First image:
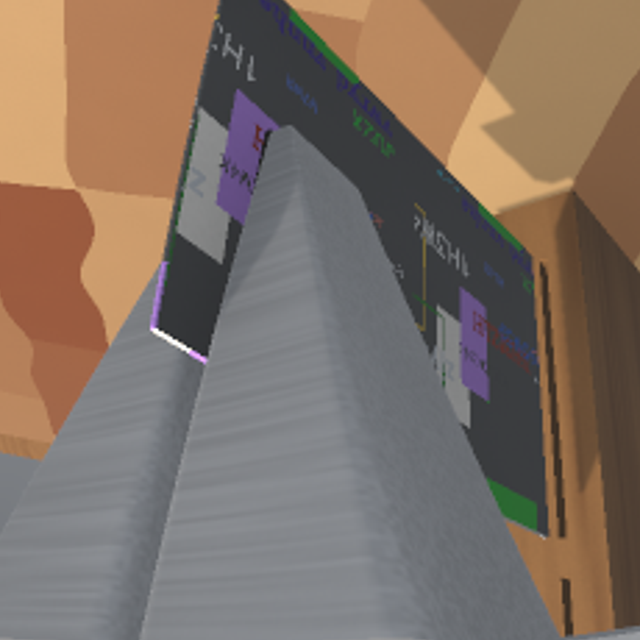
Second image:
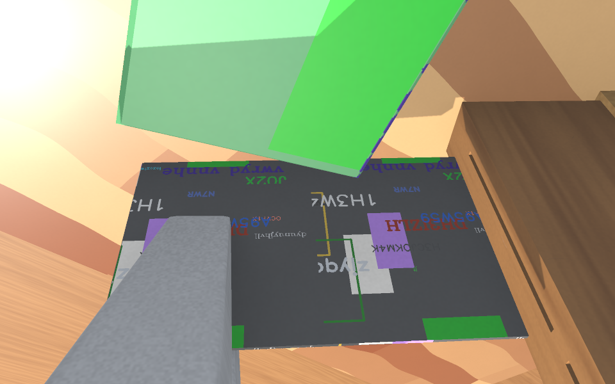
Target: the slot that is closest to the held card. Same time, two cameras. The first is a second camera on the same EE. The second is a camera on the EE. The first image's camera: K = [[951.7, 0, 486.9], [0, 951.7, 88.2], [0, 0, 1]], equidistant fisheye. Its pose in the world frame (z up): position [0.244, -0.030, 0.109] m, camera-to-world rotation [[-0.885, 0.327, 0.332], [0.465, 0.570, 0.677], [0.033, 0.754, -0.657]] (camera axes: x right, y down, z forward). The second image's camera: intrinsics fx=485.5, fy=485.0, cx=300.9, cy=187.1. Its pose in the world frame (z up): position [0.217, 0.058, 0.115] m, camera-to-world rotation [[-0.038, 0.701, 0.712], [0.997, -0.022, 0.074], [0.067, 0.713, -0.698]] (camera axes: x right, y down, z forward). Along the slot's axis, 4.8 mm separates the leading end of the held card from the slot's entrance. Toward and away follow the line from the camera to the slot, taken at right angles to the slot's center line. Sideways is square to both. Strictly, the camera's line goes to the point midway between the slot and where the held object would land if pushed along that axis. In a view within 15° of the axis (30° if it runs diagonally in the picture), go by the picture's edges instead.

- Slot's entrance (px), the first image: (552, 390)
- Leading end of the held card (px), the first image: (538, 388)
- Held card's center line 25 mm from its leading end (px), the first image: (467, 333)
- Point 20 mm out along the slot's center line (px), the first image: (501, 350)
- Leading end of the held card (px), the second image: (485, 233)
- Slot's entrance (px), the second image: (504, 227)
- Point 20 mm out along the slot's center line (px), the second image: (423, 229)
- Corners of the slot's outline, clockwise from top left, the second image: (471, 153), (552, 325), (549, 328), (469, 156)
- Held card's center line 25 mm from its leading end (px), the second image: (383, 236)
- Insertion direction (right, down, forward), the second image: [1.00, -0.02, 0.07]
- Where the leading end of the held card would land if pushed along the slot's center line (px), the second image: (505, 232)
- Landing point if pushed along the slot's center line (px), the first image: (550, 397)

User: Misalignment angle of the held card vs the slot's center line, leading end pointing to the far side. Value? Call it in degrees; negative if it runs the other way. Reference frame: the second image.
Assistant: -1

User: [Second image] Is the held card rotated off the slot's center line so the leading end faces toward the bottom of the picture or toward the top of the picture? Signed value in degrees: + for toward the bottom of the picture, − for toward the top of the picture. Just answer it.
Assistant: 0

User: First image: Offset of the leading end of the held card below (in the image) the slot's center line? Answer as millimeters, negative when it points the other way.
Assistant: 1.2

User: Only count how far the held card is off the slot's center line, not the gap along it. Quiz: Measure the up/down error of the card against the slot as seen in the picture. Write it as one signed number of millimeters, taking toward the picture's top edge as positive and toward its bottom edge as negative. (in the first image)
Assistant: -1.2 mm
